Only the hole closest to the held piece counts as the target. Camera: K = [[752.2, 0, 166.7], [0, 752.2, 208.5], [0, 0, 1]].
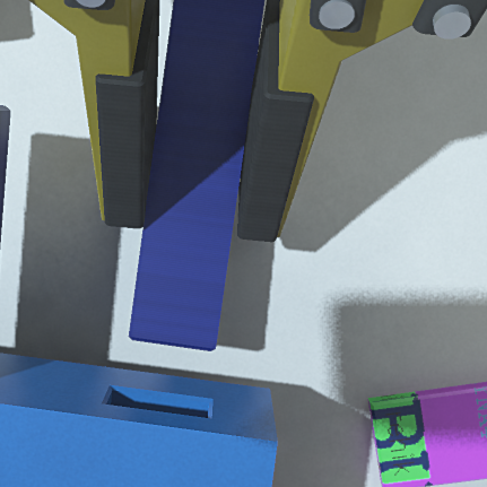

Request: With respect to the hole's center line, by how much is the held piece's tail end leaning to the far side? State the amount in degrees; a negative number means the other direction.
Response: 4
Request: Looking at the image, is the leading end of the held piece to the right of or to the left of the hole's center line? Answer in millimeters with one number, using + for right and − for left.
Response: 1.3
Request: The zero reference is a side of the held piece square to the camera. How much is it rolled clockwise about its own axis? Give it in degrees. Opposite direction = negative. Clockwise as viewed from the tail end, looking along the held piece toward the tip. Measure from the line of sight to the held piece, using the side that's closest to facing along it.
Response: 0
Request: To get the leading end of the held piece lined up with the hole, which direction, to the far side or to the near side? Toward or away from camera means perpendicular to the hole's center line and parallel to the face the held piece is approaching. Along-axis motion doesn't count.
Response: Near side
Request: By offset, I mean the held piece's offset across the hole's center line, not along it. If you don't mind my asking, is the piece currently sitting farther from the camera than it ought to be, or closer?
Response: farther
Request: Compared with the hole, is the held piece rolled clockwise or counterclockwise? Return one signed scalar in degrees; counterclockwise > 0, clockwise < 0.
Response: 2
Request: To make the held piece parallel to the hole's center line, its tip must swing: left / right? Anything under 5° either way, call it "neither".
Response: neither
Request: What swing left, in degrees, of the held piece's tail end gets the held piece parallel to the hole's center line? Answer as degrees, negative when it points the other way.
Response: 1
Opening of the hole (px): [158, 401]
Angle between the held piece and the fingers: 51°
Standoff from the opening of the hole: 6.7 mm
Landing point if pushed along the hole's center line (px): [168, 374]
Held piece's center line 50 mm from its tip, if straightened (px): [199, 95]
